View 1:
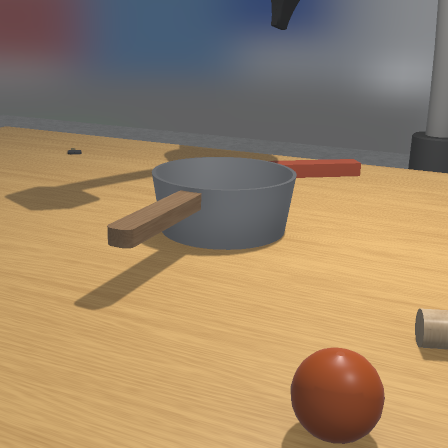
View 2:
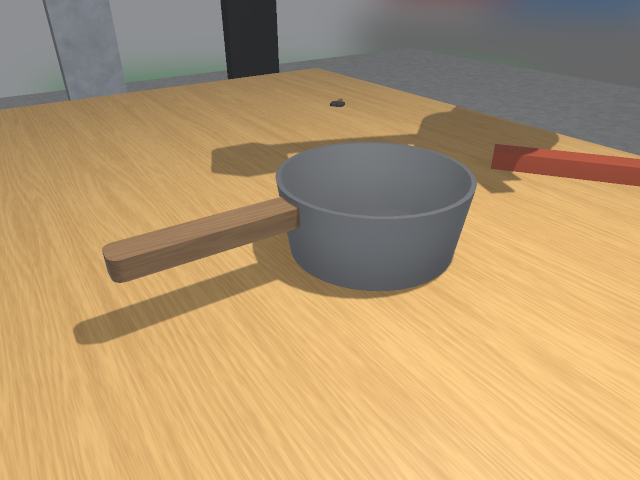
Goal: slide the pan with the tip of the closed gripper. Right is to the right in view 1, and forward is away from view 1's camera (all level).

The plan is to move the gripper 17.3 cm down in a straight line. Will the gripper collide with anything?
No
